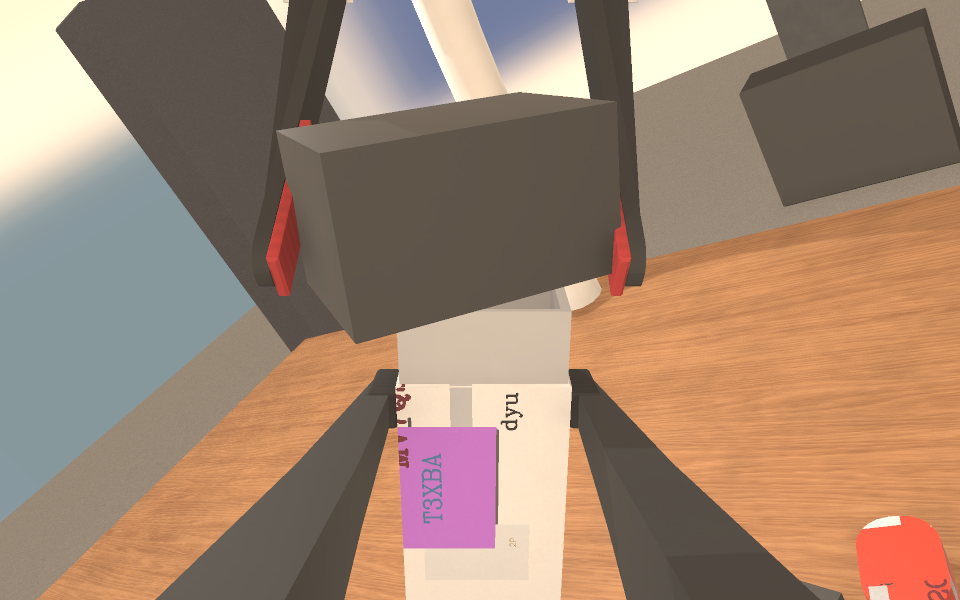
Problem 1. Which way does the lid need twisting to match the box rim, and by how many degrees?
Clockwise, 25°
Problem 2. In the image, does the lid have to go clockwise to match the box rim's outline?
Yes.
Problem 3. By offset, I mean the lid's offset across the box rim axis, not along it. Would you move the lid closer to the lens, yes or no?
No
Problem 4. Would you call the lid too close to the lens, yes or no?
Yes
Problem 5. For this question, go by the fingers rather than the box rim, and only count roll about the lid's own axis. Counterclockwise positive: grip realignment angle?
-25°
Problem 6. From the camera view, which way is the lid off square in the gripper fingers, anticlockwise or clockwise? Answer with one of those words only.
anticlockwise
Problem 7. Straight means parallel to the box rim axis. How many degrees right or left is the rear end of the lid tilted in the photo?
6° left.
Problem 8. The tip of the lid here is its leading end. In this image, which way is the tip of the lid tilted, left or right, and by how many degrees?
Right, 6 degrees
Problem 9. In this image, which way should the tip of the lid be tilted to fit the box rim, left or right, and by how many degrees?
Left, 6 degrees
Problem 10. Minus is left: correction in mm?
5 mm
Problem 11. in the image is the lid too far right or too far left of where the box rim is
too far left
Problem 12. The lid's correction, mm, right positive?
5 mm
